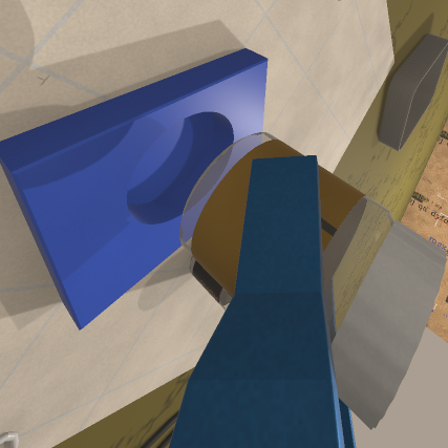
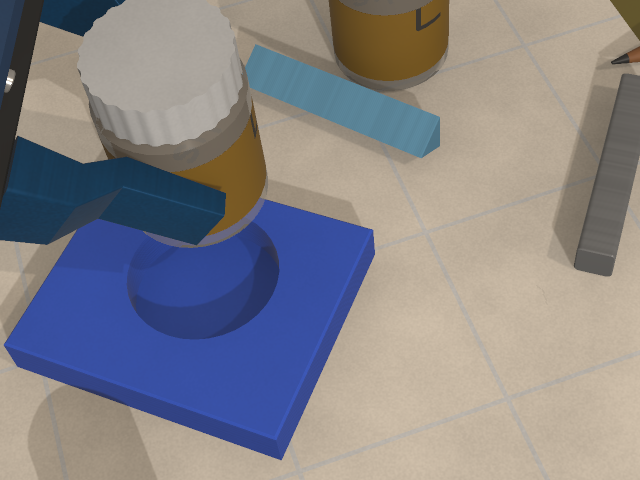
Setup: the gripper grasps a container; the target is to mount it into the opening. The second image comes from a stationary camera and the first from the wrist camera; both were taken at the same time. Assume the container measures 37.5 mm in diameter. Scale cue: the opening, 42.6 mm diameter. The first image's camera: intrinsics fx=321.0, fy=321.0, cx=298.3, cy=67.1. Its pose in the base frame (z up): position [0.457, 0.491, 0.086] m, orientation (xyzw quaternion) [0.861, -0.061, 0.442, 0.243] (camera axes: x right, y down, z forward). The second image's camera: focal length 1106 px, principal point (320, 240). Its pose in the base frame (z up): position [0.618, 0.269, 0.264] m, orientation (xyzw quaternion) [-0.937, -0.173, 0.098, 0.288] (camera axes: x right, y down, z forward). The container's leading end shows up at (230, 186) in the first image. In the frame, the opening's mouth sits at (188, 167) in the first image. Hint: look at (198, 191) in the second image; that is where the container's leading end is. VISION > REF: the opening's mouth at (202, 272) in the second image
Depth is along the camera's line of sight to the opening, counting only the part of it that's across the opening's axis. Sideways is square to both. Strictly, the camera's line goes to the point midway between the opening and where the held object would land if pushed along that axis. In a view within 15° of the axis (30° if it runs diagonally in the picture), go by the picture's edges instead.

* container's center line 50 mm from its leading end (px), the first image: (388, 312)
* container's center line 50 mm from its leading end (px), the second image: (160, 65)
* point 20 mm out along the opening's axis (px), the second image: (189, 230)
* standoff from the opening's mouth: 23.2 mm
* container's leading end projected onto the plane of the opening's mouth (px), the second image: (212, 242)
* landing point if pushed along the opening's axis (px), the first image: (181, 147)
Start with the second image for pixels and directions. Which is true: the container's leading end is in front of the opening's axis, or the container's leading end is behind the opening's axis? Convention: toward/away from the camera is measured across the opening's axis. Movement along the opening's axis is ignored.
behind
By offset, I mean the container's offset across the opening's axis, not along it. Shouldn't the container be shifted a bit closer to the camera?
Yes
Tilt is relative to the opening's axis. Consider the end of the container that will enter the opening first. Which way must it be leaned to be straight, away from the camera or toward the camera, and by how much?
Toward the camera, 3°
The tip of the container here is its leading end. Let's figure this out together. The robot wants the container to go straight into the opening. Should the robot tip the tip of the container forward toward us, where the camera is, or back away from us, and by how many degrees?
Forward toward us, 3 degrees.
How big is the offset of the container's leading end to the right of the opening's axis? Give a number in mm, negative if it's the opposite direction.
5.1
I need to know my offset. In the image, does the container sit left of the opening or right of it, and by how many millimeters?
Right of it, 5.1 mm
